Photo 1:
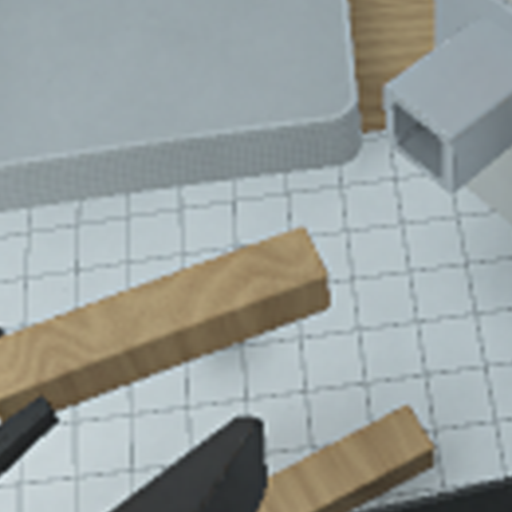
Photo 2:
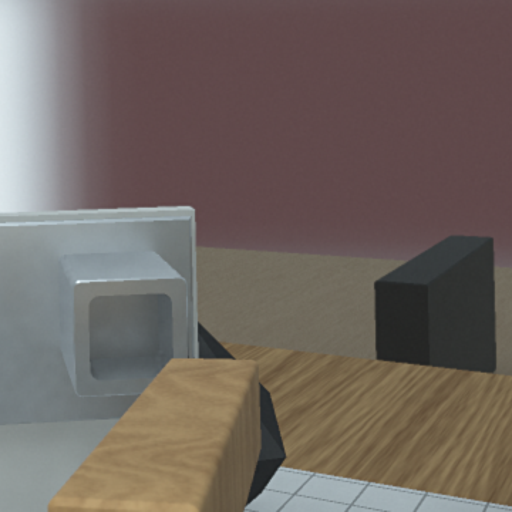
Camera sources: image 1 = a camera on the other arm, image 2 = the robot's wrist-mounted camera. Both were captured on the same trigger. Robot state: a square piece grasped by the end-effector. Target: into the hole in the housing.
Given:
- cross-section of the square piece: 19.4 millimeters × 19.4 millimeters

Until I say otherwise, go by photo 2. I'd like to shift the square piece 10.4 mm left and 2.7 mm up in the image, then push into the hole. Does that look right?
No. Swing the square piece's rear end 19° right and 4° down in the image, pivoting on its leading end. Then make that move, and guide it straight in.
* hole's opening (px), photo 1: (418, 141)
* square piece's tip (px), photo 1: (318, 267)
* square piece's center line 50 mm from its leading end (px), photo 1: (157, 326)
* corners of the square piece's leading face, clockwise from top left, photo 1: (305, 226), (328, 273), (330, 306), (308, 260)
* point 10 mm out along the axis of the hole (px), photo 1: (394, 160)
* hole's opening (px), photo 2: (131, 336)
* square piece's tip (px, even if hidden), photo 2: (214, 404)
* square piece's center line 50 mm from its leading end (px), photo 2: (182, 467)
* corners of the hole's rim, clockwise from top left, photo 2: (88, 296), (171, 292), (173, 376), (90, 381)
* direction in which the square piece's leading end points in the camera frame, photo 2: [0.24, 0.08, 0.97]
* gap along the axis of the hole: 50.9 mm
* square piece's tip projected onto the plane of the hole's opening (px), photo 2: (170, 346)
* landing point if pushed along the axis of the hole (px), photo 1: (441, 166)

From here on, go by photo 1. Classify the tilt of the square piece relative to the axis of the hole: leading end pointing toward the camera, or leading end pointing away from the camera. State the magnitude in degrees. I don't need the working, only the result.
toward, 5°
